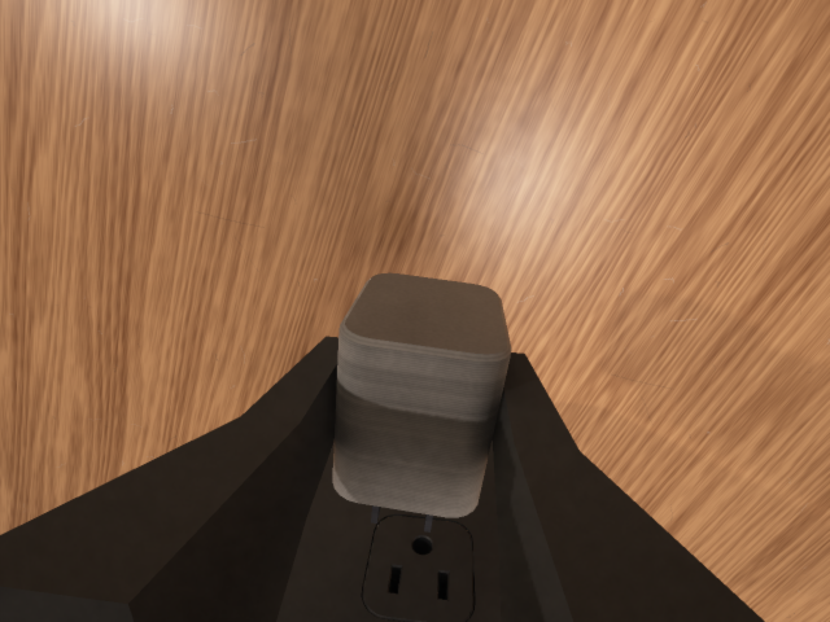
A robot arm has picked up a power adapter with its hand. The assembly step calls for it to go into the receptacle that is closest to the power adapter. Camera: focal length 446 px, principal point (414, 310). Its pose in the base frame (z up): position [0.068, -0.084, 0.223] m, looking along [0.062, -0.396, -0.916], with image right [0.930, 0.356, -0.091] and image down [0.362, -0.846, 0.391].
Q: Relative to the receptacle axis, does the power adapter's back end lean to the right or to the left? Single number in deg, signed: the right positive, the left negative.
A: 3
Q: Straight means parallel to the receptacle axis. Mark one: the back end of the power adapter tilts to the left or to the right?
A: right
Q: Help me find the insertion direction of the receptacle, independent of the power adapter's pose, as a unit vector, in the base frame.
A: [0.31, -0.95, 0.00]
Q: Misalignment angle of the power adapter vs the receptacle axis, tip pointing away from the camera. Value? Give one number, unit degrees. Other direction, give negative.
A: 0
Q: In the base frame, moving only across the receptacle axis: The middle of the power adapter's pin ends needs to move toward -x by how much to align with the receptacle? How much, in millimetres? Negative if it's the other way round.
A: -5
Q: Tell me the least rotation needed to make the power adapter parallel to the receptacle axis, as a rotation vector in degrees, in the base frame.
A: [0, 0, 3]
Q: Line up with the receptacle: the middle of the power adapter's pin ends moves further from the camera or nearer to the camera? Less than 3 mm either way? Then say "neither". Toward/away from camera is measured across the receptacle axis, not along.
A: neither
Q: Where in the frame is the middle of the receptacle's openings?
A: (420, 563)
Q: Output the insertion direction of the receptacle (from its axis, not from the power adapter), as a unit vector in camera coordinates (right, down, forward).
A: [-0.05, 0.92, 0.40]
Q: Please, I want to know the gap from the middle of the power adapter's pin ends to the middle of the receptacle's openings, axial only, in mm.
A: 22 mm
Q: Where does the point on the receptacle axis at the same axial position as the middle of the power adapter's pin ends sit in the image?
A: (425, 504)
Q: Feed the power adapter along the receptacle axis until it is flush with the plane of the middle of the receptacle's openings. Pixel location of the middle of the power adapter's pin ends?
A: (401, 560)
